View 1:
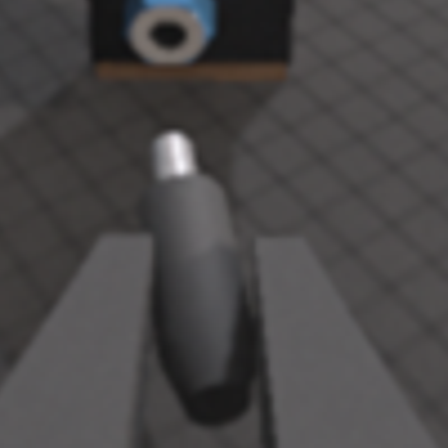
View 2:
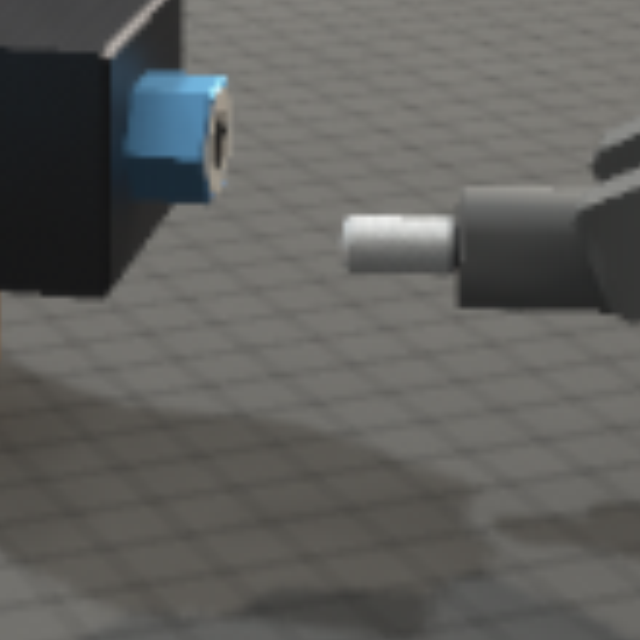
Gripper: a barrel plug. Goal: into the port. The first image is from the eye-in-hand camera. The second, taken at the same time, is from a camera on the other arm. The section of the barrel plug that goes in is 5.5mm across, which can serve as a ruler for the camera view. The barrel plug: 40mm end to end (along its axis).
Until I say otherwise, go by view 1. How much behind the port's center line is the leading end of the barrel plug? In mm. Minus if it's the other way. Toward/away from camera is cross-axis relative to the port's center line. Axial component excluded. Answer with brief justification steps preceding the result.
View 1: tip at (169, 145), port at (168, 35)
View 2: tip at (341, 243), port at (218, 140)
Let g be the gap along the axis, d the offset away from view 1's camera, and s the offset to the right in view 1
s ≈ 0.9 mm
In view 1 it looks 15.1 mm out along the axis: 0.63 g + 0.77 d = 15.1
In view 2 it looks 12.4 mm out along the axis: 0.98 g + 0.05 d + 0.19 s = 12.4
Solving: g = 12.0 mm, d = 9.8 mm
Answer: 9.8
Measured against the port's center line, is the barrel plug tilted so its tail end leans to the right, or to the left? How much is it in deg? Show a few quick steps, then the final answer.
Tip at (169, 145)
30 mm back along its center line: (204, 330)
If it were straight, that would be at (161, 331)
The difference has a component of 42.2 px to the right
At about 8.5 px/mm, that's 42.2 / 8.5 = 5.0 mm
Its tail end leans asin(5.0 / 30) = 10° that way, so its tip points to the left
Answer: right, 10°
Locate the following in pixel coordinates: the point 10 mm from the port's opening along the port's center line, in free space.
(165, 82)
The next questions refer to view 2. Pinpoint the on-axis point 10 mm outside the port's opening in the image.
(322, 147)
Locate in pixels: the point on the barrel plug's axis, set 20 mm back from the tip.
(556, 249)
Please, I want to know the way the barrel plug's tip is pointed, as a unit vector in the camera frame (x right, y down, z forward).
[-0.98, -0.03, 0.19]
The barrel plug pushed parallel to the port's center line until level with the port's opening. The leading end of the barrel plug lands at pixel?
(218, 234)
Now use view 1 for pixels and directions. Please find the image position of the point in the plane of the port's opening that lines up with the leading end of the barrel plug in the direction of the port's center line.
(172, 86)
